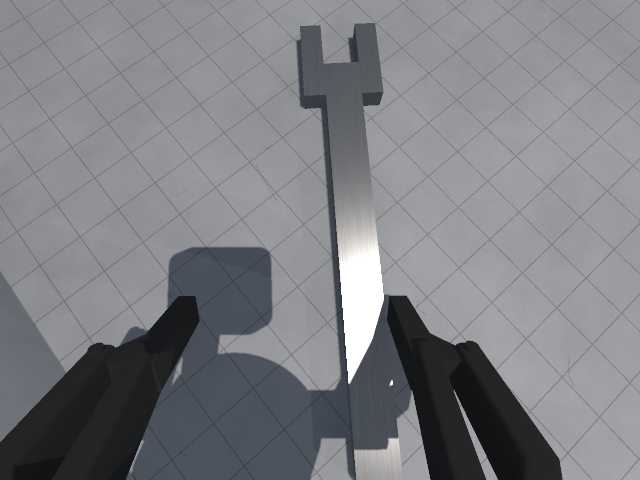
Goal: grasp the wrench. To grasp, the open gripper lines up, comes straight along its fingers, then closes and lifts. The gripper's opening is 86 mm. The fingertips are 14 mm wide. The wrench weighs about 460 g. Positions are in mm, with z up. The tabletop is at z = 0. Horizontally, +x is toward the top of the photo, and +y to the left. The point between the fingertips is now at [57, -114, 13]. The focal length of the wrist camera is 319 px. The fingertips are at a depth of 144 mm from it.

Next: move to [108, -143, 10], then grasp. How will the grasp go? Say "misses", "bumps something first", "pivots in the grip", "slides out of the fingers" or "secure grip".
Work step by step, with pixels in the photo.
Open fingertips: [266, 203] and [439, 203]
Their height above the table: 10 mm
Way in: clear.
The fingers overlap it by 6 mm from their tips.
Width at the pads: 19 mm
Once gripped, the pads press on it about 5° from head-on.
Weight: about 460 g
Center of mass: [352, 205]
The pads can hold that.
Answer: secure grip

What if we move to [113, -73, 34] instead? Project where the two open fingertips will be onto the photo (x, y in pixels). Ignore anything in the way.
[92, 173] and [295, 173]

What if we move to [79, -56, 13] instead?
[76, 260] and [262, 260]

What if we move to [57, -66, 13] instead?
[89, 309] and [281, 308]
